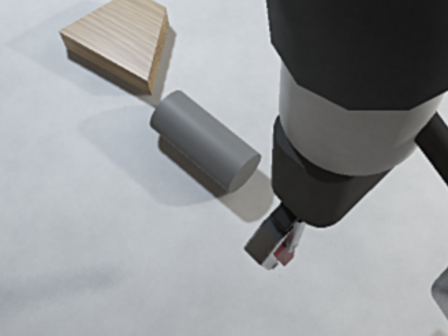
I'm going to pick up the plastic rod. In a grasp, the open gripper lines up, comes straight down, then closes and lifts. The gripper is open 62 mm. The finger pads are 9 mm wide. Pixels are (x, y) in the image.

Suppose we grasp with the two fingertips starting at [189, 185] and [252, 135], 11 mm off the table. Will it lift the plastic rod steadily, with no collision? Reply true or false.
true
